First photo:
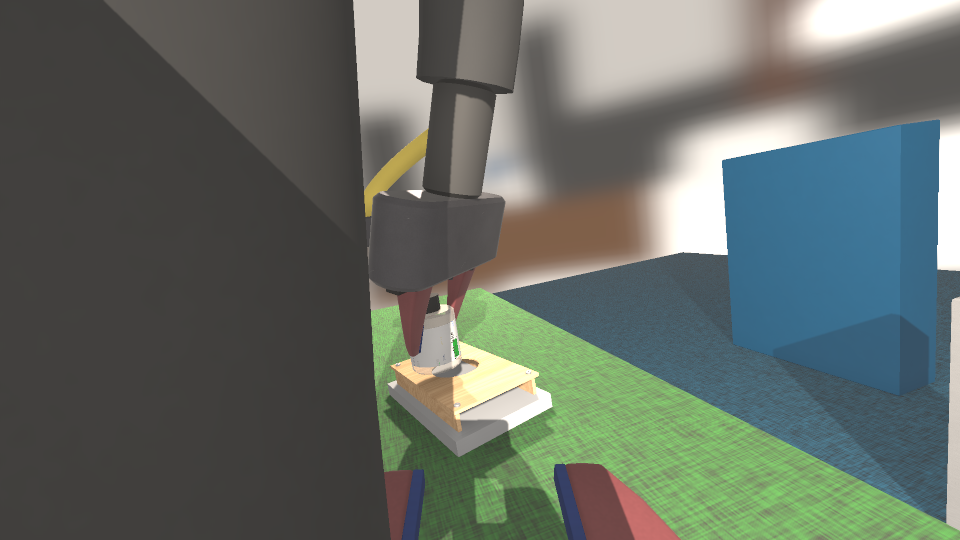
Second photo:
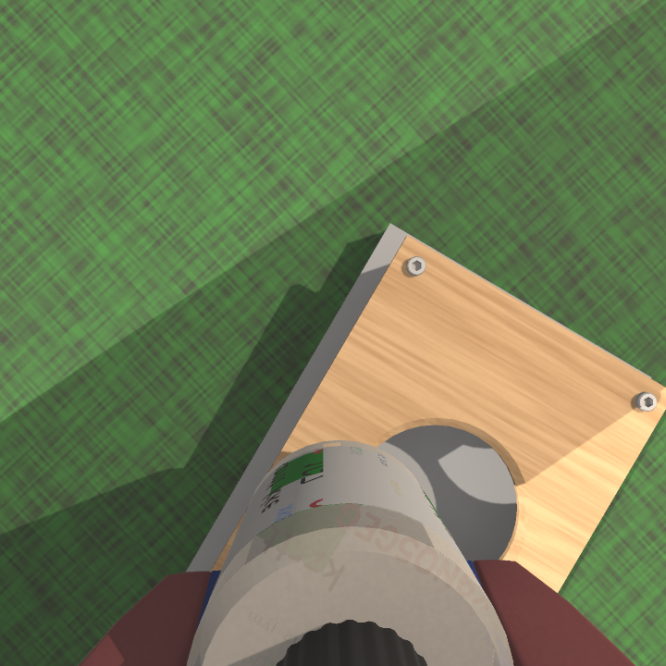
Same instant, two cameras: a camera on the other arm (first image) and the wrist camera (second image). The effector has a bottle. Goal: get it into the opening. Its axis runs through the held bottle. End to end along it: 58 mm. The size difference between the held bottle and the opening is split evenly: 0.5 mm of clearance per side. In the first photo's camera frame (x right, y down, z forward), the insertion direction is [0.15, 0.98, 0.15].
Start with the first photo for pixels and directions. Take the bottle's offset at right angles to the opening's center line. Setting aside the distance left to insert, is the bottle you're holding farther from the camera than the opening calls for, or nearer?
Nearer

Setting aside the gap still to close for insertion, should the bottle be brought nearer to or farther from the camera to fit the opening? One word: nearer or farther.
farther

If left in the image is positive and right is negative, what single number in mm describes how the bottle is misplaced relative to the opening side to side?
+14.1 mm

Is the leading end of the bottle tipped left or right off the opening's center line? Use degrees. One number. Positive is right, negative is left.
0
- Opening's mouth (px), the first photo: (455, 365)
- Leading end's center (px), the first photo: (437, 365)
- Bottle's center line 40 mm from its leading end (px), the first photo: (429, 318)
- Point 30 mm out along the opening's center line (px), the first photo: (449, 333)
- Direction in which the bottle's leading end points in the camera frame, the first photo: [0.15, 0.98, 0.14]
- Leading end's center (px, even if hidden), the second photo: (339, 530)
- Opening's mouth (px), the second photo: (435, 512)
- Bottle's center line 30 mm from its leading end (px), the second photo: (345, 618)
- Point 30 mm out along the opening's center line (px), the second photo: (475, 580)
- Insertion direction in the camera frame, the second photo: [-0.01, -0.01, 1.00]
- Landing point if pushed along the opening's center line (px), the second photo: (337, 510)
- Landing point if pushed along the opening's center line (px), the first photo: (440, 377)
